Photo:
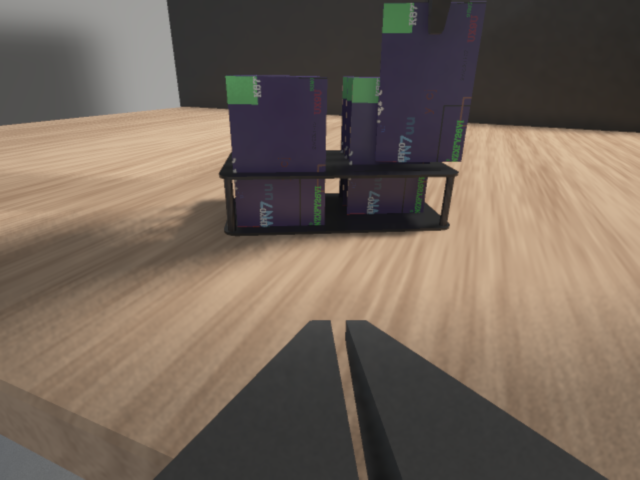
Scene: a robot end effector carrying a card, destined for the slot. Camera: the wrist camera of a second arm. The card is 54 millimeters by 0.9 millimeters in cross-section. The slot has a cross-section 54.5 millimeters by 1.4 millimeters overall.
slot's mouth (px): (398, 170)
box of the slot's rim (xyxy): [355, 169, 440, 171]
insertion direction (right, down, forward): [-0.02, 0.91, 0.41]
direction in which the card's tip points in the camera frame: [0.01, 0.90, 0.44]
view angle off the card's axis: 76 degrees
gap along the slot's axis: 3.1 mm
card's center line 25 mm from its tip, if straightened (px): (423, 120)
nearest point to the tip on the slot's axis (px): (398, 165)
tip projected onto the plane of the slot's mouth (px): (417, 166)
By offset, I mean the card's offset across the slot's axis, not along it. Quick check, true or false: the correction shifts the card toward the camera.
True
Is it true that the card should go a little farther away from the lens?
No
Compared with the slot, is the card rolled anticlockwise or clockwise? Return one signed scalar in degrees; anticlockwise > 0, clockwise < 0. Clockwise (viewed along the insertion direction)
-8
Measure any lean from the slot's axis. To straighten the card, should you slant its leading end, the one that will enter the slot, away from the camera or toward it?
toward
